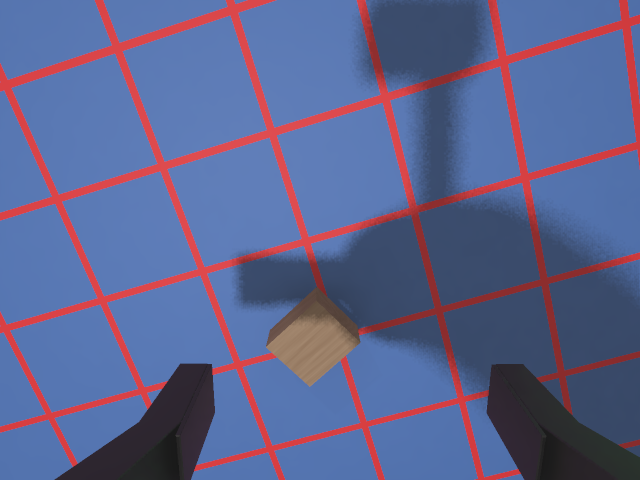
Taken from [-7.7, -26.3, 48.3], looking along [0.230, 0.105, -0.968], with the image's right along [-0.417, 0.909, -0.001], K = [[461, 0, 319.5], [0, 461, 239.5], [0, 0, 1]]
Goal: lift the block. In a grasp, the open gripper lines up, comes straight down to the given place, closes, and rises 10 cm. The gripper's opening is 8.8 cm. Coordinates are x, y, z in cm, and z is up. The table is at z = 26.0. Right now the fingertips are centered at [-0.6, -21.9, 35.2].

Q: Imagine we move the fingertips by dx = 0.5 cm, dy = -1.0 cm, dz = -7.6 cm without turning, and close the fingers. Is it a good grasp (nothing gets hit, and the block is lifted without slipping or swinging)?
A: No.
